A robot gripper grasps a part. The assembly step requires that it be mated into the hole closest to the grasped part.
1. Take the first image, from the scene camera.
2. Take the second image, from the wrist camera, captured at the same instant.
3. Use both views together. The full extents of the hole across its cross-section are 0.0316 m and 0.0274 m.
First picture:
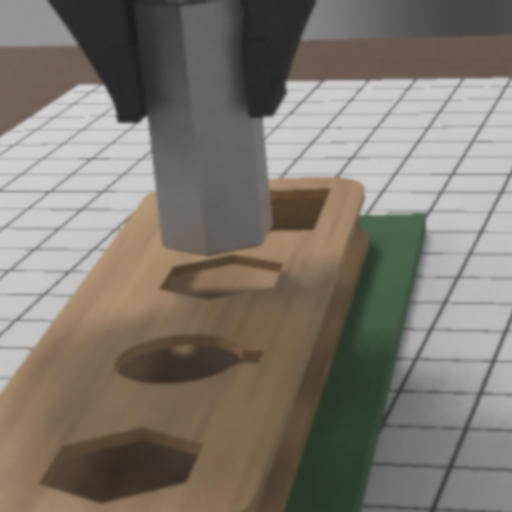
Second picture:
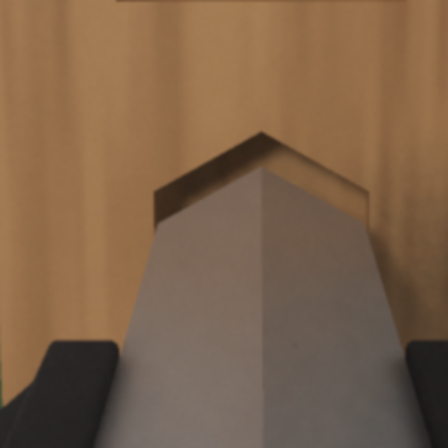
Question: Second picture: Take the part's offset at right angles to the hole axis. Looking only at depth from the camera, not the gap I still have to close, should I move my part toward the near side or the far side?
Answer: Toward the far side.

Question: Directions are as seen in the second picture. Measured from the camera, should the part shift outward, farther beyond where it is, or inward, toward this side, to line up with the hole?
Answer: Outward

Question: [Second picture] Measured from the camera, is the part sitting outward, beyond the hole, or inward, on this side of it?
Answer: Inward
